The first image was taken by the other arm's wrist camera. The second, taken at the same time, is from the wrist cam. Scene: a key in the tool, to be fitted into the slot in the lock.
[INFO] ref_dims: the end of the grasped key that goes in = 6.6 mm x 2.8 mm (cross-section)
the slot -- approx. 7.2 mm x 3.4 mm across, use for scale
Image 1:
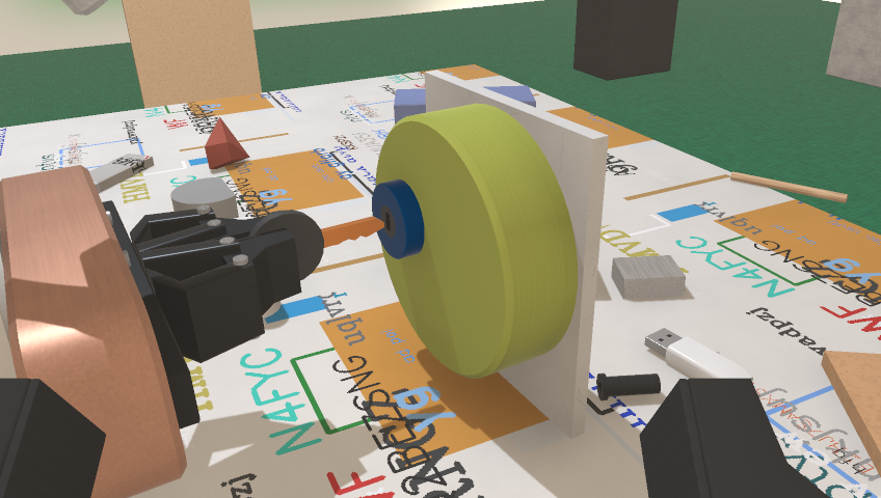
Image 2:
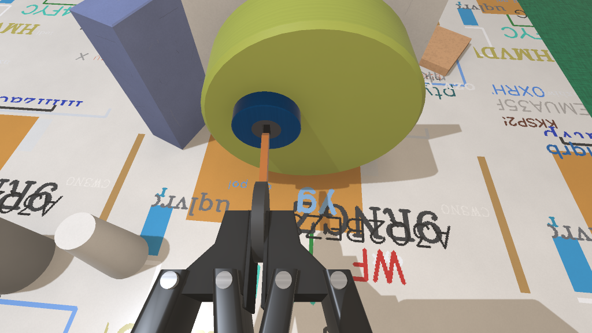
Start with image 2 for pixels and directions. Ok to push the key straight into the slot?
Yes. It's lined up and straight, so guide it straight in.
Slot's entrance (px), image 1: (388, 221)
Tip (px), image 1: (382, 223)
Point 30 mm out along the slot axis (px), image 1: (312, 240)
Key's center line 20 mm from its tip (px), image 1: (333, 236)
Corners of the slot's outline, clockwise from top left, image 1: (385, 211), (389, 214), (390, 231), (386, 228)
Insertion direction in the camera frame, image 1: [0.87, -0.24, 0.44]
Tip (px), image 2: (265, 134)
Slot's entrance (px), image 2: (266, 129)
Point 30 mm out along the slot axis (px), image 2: (262, 194)
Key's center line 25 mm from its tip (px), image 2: (263, 187)
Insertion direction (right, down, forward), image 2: [0.00, -0.85, 0.53]
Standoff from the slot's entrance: 2 mm
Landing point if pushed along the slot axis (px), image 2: (266, 130)
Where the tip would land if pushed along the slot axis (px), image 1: (388, 222)
